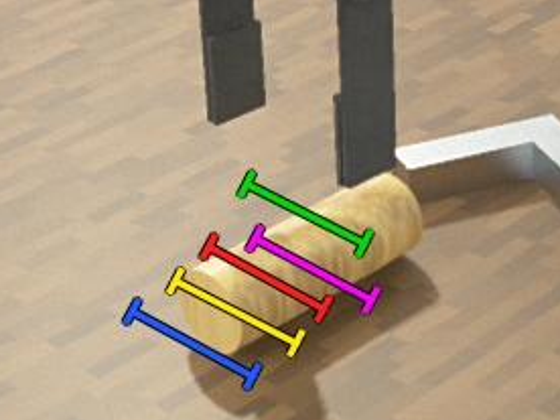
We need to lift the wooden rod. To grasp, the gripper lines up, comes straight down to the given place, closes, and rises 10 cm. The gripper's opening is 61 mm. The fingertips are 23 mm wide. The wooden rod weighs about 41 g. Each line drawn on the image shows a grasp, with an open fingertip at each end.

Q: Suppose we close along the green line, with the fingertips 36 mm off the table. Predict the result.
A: The fingers miss it, and close on air.
